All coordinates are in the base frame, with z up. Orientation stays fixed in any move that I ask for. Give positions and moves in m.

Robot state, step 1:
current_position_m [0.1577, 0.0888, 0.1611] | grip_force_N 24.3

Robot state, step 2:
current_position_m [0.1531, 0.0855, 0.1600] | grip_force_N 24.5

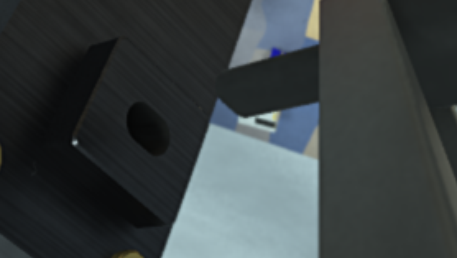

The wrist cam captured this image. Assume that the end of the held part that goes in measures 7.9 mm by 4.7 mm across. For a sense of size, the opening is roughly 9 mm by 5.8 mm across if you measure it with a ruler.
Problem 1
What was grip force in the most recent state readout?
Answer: 24.5 N
